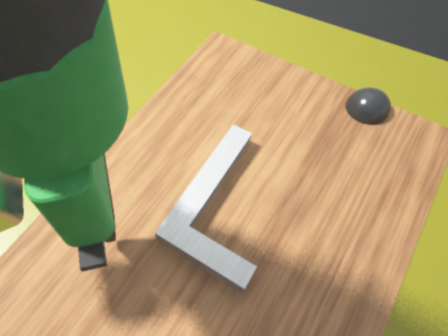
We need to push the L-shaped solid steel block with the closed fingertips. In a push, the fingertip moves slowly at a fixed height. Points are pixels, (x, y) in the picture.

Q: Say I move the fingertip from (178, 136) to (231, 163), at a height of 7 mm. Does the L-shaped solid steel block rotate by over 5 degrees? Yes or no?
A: Yes
